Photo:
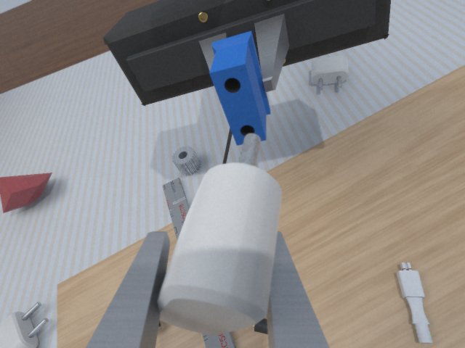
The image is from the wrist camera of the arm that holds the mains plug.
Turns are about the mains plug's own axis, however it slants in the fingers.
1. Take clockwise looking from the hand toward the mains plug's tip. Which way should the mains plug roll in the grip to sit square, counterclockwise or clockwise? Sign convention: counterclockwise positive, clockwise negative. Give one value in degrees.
19
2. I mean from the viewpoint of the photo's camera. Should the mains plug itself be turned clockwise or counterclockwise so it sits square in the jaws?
Counterclockwise
